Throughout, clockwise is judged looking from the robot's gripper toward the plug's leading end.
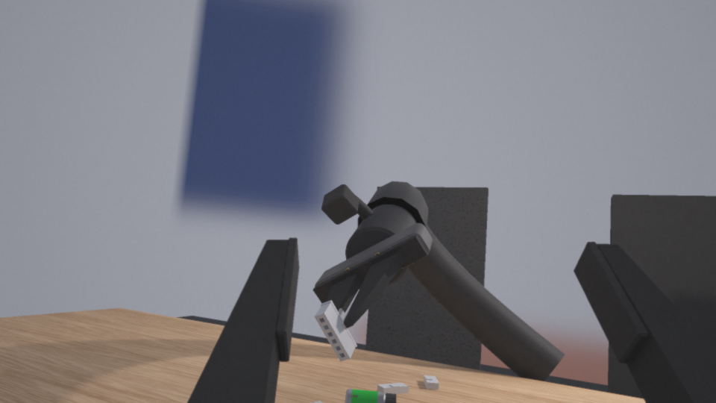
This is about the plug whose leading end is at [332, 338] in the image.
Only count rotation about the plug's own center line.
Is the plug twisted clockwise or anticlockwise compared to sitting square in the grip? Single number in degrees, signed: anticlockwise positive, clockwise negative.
5
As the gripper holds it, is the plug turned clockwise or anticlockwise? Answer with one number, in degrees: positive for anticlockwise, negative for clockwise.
5
